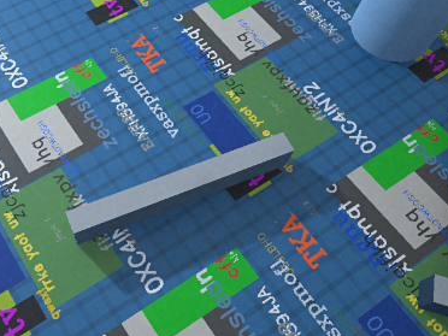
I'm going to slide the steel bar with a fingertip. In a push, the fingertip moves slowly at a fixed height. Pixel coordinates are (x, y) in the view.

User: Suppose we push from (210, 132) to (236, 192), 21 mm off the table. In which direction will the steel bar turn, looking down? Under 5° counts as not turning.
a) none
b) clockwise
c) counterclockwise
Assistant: b
